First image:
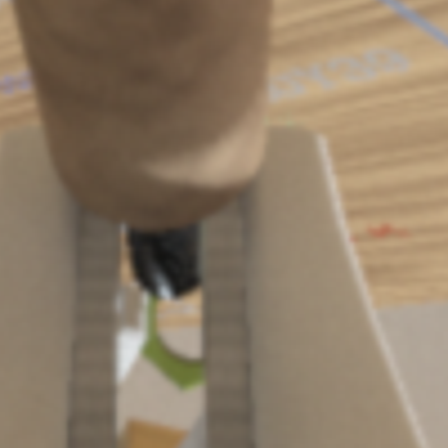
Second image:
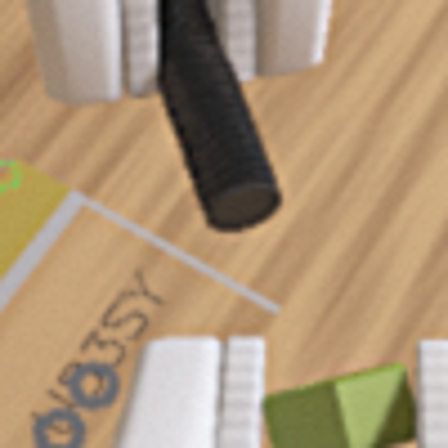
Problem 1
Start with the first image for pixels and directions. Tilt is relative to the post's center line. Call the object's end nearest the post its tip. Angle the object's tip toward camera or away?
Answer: away

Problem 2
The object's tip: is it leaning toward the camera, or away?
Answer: toward

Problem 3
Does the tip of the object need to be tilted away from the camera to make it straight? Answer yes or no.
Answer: yes

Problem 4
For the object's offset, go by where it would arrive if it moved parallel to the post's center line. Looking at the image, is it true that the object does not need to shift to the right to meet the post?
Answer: Yes

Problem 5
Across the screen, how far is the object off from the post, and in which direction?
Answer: 2 mm to the right

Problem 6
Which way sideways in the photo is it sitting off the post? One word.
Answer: right
